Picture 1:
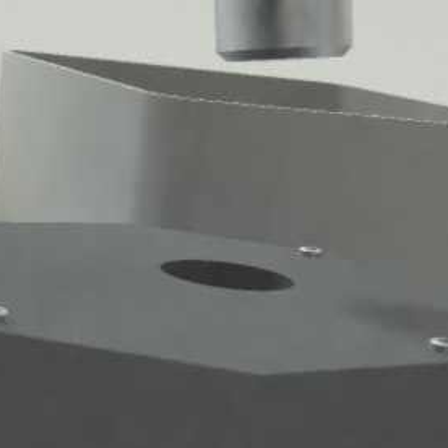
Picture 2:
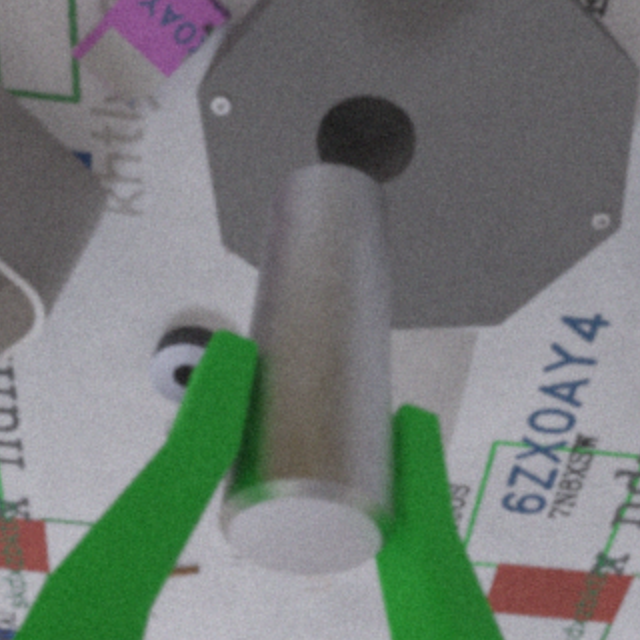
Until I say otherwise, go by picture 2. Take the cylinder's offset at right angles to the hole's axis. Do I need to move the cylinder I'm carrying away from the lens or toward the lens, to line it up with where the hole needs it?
I need to move it away from the lens.
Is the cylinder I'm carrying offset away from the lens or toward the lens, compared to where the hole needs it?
It's offset toward the lens.
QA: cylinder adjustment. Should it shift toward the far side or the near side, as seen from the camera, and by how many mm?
Far side, 4.2 mm
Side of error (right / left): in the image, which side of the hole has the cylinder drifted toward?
Left
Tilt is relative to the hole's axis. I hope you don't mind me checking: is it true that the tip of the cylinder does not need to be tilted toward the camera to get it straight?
Yes
